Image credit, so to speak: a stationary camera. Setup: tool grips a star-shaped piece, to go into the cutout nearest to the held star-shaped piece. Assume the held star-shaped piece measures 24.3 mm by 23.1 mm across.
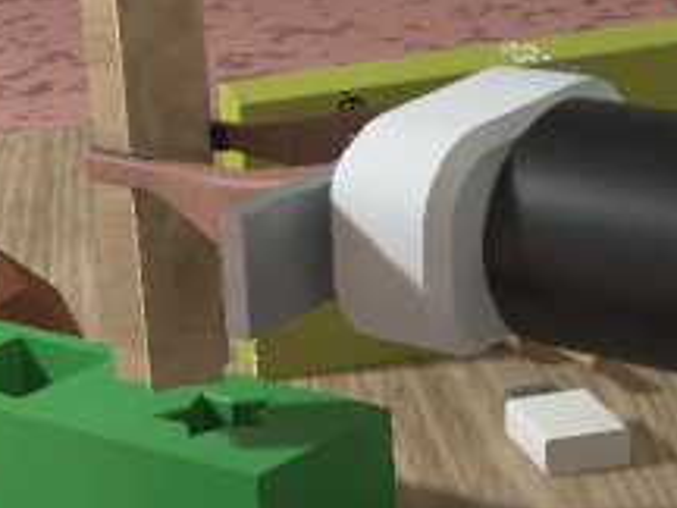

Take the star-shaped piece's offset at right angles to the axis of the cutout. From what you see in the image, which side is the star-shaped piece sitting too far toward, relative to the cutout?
The left
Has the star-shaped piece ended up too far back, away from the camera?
No
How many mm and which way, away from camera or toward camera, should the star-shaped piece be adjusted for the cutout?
7 mm away from the camera.
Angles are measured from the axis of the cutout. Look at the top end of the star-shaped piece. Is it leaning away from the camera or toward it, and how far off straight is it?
Away from the camera, 3.2 degrees
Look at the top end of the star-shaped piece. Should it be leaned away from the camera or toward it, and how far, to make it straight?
Toward the camera, 3.2 degrees
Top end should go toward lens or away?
toward
